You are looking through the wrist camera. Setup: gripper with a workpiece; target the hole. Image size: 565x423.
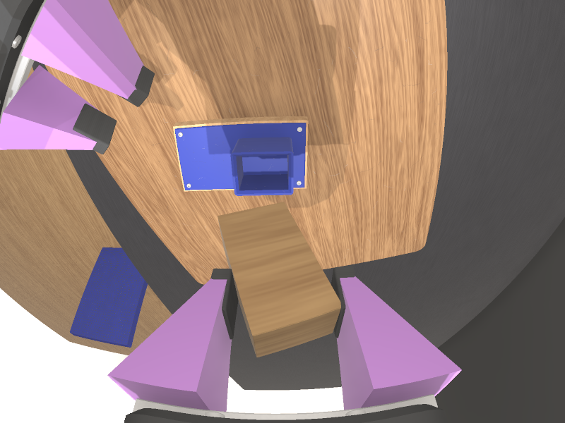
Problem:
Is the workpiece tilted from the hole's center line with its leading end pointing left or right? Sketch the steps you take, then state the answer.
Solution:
Leading end at (252, 225)
50 mm back along its center line: (286, 308)
If it were straight, that would be at (242, 302)
The difference has a component of 45.8 px right
At about 2.63 px/mm, that's 45.8 / 2.63 = 17.4 mm
Its tail end leans asin(17.4 / 50) = 20° that way, so its leading end points left
So: Left

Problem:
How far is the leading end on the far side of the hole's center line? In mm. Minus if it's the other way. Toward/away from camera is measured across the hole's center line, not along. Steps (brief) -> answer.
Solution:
Leading end at (252, 225), hole at (262, 174)
Gap along the axis ≈ 79.6 mm
Pushed straight in, it lands at (261, 165)
Its miss has a component of 8.4 px closer to the camera
Scale that way ≈ 1.2 px/mm
Offset = 8.4 / 1.2 = 7.0 mm
So: -7.0

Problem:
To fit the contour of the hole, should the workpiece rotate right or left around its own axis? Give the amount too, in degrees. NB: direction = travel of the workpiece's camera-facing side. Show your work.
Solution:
Across its leading end, its midline runs from (220, 232) to (283, 218)
Matched to the hole, that would run from (220, 232) to (283, 218)
So it's rolled about 0°
So: 0 degrees

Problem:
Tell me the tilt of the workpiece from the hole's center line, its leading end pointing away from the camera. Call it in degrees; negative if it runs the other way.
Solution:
-6

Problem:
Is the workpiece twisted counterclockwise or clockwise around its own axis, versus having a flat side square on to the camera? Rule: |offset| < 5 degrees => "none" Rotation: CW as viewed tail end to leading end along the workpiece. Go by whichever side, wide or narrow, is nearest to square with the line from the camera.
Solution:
Clockwise

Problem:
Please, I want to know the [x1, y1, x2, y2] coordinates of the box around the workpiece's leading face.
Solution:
[217, 201, 283, 247]

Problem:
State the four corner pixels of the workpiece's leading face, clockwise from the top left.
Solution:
(217, 215), (283, 201), (282, 233), (223, 247)

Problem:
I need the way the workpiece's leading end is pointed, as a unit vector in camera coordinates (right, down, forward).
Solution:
[-0.33, -0.62, 0.71]
